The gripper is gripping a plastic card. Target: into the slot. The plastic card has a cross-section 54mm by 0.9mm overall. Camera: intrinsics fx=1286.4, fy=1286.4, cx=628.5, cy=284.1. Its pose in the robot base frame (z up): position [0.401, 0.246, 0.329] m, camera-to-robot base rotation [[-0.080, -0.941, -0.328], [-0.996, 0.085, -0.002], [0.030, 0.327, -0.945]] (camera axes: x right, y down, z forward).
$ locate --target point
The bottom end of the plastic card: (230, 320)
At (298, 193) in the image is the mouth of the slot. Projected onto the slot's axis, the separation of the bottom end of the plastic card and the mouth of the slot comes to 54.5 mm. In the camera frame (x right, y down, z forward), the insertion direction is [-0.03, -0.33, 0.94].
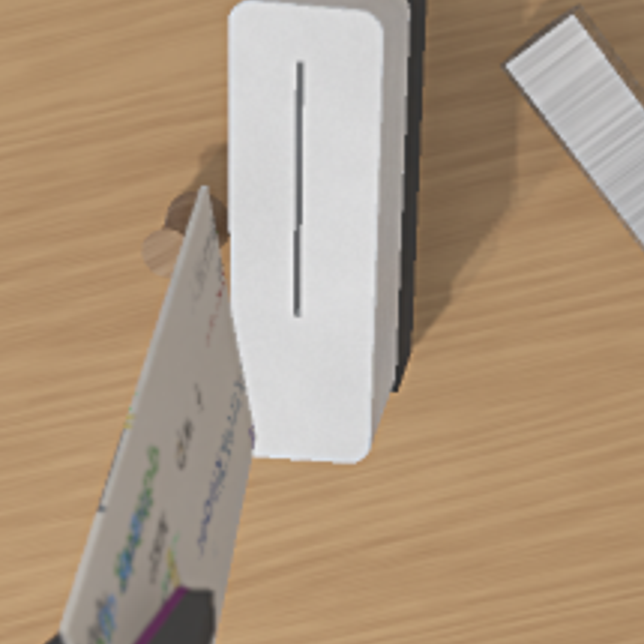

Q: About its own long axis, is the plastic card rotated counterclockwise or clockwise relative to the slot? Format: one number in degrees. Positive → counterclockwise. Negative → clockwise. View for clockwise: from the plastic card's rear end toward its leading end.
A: 5

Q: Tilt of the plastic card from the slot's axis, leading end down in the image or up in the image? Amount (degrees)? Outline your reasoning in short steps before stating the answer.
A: Leading end at (230, 320)
50 mm back along its center line: (175, 544)
If it were straight, that would be at (131, 453)
The difference has a component of 101.4 px down in the image
At about 6.66 px/mm, that's 101.4 / 6.66 = 15.2 mm
Its rear end leans asin(15.2 / 50) = 18° that way, so its leading end points up in the image
Final answer: 18° up

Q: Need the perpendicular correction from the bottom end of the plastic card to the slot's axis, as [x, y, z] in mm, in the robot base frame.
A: [7.4, -1.0, 0.0]

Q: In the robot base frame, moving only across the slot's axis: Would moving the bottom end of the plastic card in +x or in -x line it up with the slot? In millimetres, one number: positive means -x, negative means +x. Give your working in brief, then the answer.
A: Move right ≈ 0.4 mm, along [-0.08, -1.00, 0.00]
Move down in the image ≈ -7.4 mm, along [-1.00, 0.08, 0.00]
x: 0.4 × -0.08 + -7.4 × -1.0 = 7.4 mm
Final answer: -7.4

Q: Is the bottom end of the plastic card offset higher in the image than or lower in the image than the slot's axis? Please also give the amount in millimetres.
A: 7.4 mm lower

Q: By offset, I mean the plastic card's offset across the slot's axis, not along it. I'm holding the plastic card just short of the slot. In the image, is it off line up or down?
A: down

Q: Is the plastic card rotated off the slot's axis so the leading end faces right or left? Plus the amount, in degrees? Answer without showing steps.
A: 4° left

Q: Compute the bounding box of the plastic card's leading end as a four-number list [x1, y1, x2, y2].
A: [202, 191, 255, 431]

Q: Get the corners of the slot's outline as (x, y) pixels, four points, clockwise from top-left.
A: (296, 65), (303, 66), (300, 313), (293, 313)

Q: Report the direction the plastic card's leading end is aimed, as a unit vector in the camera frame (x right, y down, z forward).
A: [-0.09, -0.60, 0.80]

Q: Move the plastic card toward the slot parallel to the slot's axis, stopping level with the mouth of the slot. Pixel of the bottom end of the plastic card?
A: (299, 227)
